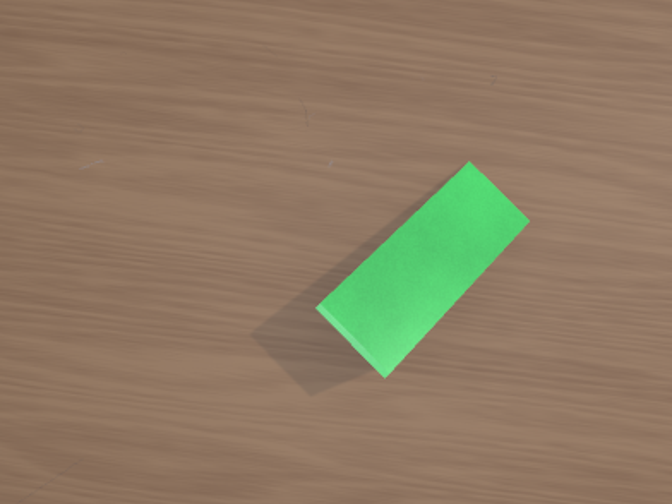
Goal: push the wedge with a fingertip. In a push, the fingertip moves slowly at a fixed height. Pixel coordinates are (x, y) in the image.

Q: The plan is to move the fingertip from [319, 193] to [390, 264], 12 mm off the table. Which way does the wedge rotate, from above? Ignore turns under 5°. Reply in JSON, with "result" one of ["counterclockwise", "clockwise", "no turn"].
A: {"result": "no turn"}
